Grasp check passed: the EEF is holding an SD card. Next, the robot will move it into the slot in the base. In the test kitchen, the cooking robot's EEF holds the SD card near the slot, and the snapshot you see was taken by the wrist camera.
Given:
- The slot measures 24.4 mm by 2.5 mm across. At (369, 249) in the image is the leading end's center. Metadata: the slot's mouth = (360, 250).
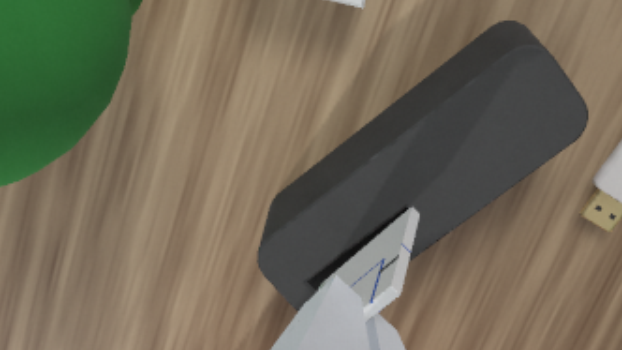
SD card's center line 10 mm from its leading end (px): (361, 273)
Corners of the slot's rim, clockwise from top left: (306, 282), (407, 207), (415, 217), (315, 291)
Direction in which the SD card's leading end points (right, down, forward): [0.14, -0.47, 0.87]
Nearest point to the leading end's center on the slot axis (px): (360, 257)
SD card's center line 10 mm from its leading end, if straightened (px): (369, 271)
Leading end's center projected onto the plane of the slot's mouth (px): (369, 243)

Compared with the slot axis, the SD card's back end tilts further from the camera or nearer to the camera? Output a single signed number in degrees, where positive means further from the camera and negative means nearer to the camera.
3

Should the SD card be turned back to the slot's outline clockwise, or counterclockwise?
clockwise

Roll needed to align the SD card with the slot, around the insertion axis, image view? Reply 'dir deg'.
cw 6

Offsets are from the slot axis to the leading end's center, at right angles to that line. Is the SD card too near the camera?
Yes

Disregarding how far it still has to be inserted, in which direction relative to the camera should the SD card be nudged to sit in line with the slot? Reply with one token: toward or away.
away

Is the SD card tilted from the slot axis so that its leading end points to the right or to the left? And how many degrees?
8° right

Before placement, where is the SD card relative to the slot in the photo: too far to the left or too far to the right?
It's too far to the right.

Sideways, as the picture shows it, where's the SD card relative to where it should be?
Too far right
